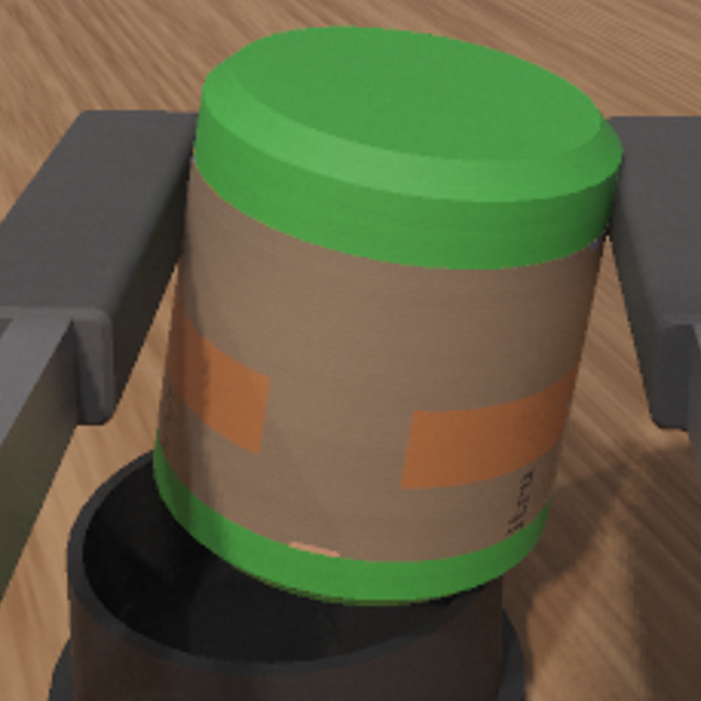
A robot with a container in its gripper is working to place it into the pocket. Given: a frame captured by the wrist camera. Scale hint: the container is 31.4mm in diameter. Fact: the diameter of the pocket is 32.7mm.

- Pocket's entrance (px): [288, 527]
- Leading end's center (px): [350, 491]
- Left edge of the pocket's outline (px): [84, 536]
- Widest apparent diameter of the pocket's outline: 405 px
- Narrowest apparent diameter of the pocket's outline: 239 px
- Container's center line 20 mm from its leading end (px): [389, 263]
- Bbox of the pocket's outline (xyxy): [82, 422, 488, 662]
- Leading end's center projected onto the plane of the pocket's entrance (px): [350, 543]
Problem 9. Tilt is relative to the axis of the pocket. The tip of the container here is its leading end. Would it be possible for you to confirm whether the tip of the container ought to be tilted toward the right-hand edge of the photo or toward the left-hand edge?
It ought to be tilted toward the right-hand edge.
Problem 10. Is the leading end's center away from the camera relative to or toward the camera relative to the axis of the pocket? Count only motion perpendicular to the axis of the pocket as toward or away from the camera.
Toward
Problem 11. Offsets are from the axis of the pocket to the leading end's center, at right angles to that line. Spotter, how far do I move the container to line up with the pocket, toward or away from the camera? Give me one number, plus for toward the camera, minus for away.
-2.5 mm
